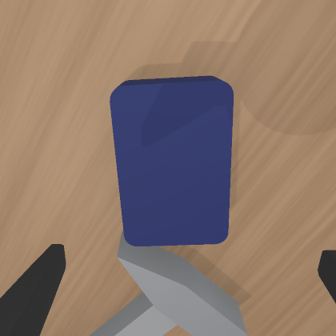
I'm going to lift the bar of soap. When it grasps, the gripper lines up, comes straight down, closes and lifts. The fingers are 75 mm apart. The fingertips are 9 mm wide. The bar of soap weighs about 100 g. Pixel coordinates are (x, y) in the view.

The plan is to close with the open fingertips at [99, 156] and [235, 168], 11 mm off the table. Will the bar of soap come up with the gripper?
Yes.
